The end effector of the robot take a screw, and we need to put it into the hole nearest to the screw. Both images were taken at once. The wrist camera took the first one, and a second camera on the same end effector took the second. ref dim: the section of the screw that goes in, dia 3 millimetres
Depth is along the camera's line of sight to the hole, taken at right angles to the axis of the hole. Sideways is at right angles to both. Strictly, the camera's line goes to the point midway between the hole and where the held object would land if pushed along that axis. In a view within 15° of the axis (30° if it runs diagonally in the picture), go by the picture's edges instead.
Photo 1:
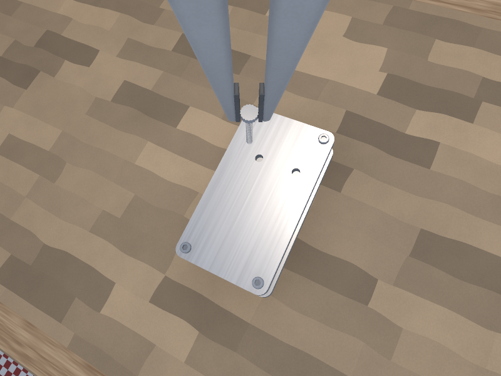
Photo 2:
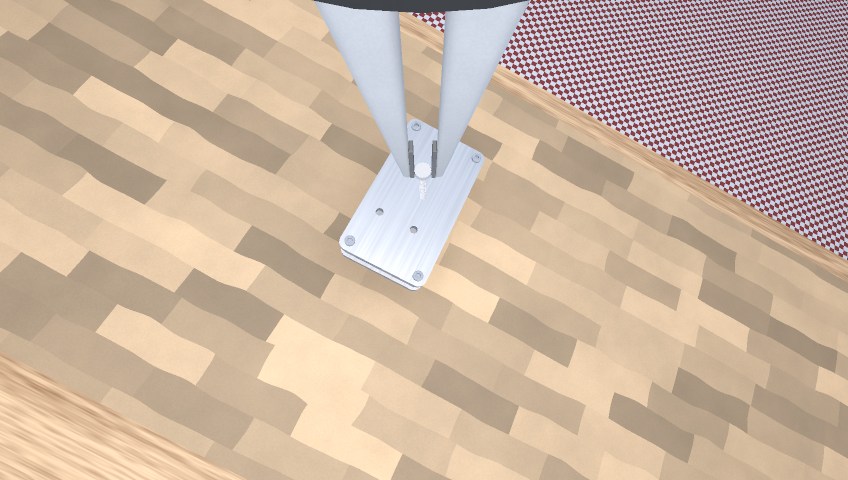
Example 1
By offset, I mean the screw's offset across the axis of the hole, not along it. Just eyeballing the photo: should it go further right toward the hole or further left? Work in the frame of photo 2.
It should go further right.

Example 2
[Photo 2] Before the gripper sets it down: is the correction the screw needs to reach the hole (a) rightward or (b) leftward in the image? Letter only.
a

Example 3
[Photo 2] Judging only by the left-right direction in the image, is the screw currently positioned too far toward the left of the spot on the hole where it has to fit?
Yes

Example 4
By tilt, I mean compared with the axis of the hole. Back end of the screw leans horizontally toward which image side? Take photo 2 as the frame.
Left

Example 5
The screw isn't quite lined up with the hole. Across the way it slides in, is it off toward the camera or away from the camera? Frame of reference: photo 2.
away

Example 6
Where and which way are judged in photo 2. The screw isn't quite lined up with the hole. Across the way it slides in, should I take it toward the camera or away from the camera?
toward
